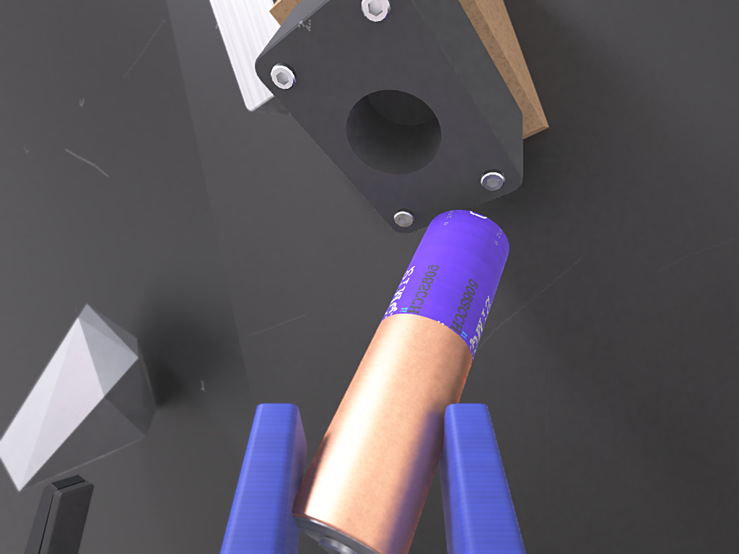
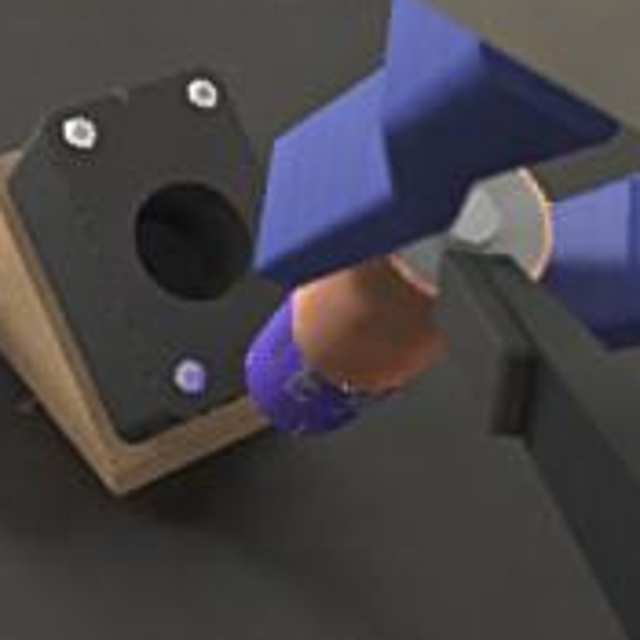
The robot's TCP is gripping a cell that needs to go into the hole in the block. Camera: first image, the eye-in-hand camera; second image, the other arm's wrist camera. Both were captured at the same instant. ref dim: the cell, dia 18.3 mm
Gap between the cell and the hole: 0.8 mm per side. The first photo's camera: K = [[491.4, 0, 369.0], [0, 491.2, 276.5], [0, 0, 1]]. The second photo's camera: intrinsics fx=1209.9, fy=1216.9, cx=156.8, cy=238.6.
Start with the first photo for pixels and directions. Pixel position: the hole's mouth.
(392, 135)

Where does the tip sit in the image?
(467, 241)

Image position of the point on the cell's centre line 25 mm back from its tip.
(430, 329)

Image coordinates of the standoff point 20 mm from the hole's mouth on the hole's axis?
(374, 197)

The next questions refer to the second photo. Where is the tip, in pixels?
(305, 376)

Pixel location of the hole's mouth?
(193, 240)

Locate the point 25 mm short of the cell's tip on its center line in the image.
(353, 330)

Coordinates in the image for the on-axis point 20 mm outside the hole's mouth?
(243, 197)

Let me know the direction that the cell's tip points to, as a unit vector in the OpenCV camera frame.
[-0.13, 0.34, 0.93]

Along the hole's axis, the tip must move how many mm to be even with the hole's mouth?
8 mm

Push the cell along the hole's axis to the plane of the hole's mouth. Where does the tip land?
(281, 387)

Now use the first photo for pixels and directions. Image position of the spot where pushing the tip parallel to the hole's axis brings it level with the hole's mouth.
(470, 215)

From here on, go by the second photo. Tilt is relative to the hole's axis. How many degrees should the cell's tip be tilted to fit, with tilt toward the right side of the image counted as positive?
-12°

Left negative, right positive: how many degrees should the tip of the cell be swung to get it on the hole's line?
-12°

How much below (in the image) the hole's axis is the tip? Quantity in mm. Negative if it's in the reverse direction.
22

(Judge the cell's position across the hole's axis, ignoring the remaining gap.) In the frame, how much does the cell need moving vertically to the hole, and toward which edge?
22 mm, toward the top edge

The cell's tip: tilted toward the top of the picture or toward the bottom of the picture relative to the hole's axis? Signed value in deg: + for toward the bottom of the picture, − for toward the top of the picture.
1

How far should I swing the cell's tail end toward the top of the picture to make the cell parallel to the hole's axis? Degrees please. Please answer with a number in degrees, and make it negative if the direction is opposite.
-1

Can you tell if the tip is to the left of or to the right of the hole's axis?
right

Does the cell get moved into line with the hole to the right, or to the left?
left
